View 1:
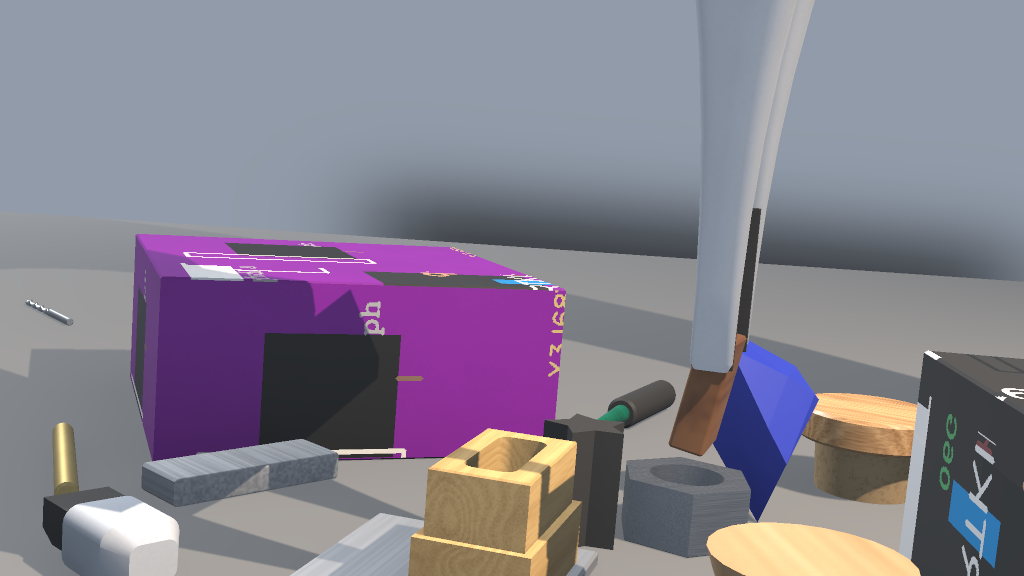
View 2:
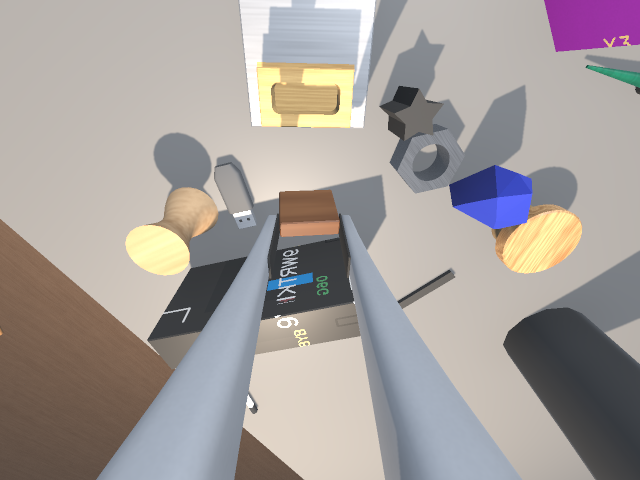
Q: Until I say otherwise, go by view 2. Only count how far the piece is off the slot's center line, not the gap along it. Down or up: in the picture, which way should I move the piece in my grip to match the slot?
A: up
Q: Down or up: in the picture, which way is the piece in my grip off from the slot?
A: down
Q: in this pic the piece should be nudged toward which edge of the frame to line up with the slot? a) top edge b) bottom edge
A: a
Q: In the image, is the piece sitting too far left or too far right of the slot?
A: Left
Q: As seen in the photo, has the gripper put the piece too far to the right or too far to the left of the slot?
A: It has put it too far to the left.
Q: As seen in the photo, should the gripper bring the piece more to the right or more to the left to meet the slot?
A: It should bring it more to the right.
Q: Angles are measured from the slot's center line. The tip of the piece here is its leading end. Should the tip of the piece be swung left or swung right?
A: It should be swung right.
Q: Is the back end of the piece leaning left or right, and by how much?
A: Right, 5°
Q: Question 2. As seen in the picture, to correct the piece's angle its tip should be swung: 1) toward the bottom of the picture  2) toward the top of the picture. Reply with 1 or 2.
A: 1
